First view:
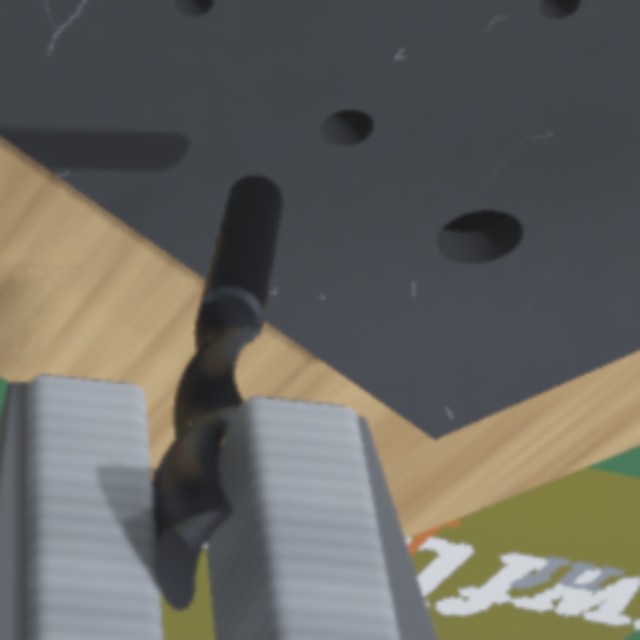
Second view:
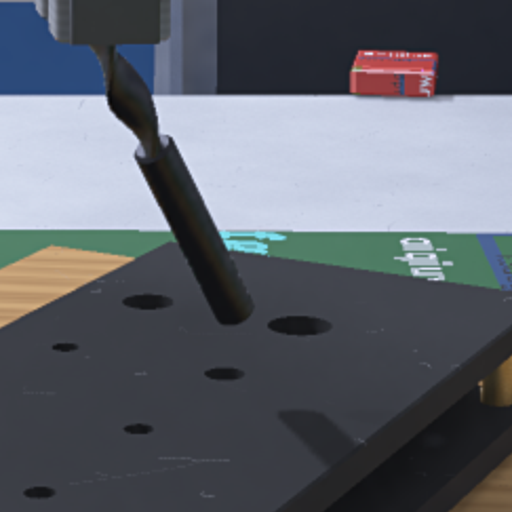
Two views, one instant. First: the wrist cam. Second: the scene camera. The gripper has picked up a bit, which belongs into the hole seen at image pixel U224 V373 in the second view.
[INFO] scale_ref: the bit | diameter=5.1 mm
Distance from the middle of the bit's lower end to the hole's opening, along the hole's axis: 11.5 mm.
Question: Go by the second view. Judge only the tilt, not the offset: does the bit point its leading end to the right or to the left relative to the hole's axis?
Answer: Right
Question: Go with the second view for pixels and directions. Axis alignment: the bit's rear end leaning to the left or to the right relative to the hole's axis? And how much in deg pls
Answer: Left, 21.6°
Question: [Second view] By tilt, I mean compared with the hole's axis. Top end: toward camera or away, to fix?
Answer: away
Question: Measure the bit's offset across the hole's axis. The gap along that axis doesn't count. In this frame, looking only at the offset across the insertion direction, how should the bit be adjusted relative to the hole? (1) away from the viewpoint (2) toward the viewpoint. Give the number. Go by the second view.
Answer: 1
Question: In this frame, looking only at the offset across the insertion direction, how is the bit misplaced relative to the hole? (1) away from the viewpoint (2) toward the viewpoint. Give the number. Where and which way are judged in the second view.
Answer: 2
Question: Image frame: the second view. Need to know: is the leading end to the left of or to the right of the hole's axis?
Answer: Right
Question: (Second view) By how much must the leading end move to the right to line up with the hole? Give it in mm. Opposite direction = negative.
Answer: -1
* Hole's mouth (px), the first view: [347, 128]
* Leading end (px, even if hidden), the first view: [256, 198]
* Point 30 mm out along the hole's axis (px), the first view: [403, 380]
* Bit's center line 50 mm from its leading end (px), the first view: [198, 465]
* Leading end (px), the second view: [236, 314]
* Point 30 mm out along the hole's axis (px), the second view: [227, 148]
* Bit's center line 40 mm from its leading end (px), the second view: [111, 63]
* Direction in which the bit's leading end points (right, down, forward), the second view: [0.35, 0.69, 0.64]
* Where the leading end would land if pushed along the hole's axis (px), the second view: [235, 401]
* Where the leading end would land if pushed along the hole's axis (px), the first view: [242, 111]
